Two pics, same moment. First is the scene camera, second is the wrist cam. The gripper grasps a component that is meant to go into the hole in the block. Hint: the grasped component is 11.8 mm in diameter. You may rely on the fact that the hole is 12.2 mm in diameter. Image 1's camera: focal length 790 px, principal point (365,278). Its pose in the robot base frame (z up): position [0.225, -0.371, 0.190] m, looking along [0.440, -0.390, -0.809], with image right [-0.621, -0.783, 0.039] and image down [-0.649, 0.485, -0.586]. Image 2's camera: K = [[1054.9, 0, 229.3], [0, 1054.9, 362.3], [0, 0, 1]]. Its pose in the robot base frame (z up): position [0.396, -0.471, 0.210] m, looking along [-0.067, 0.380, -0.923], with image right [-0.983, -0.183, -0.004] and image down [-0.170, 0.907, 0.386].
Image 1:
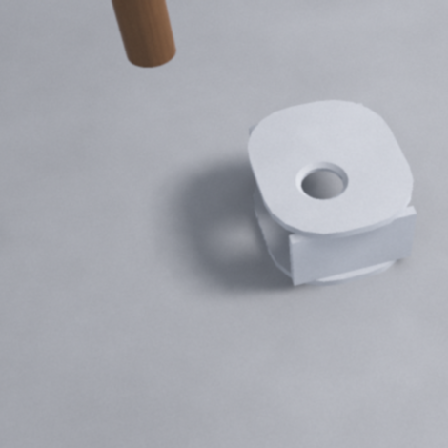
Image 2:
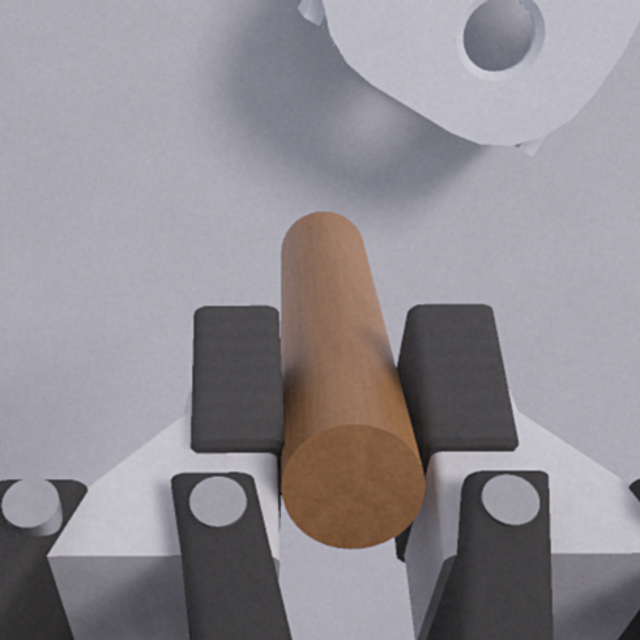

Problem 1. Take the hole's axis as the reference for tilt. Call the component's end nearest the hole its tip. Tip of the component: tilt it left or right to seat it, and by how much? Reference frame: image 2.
Left by 2.3°
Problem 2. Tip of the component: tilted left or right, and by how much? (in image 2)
Right by 2.3°
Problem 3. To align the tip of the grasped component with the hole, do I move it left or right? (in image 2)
Right
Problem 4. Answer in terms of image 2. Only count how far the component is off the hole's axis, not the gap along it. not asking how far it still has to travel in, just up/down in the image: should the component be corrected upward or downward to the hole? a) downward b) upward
b
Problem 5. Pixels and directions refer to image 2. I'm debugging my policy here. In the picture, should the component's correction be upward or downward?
Upward
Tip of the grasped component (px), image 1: (151,52)
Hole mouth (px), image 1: (322,180)
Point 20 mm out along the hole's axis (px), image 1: (321,128)
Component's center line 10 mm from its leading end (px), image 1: (142,16)
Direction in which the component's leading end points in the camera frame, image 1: [-0.01, 0.61, 0.79]
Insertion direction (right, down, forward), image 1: [-0.04, 0.59, 0.81]
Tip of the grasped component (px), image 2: (322,252)
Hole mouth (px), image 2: (500,36)
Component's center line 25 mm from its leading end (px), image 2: (330,312)
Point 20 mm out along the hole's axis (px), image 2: (531,49)
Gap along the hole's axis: 41.3 mm
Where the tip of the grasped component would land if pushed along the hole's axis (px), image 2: (304,184)
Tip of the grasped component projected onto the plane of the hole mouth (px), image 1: (177,171)
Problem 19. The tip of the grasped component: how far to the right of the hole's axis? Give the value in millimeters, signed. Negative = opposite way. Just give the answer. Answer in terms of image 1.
-40.1
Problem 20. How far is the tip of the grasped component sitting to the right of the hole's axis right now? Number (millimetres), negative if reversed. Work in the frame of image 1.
-40.1
